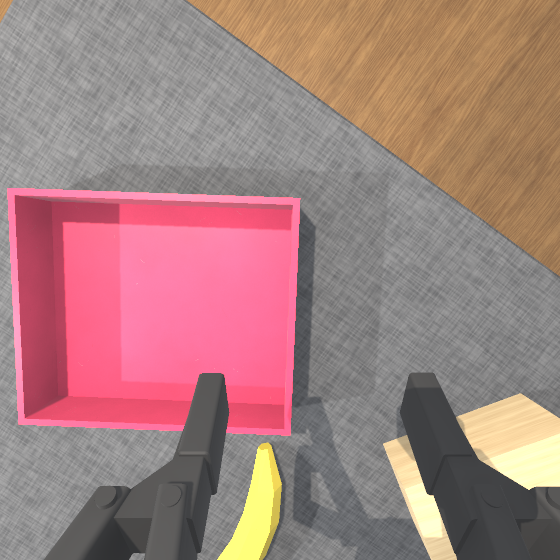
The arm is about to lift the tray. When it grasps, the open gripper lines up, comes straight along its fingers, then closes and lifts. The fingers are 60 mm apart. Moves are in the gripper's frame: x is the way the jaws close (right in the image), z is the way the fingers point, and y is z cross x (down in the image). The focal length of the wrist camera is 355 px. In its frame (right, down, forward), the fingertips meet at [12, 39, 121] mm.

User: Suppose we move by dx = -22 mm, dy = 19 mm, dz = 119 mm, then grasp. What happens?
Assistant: It's held firmly, and lifts cleanly.
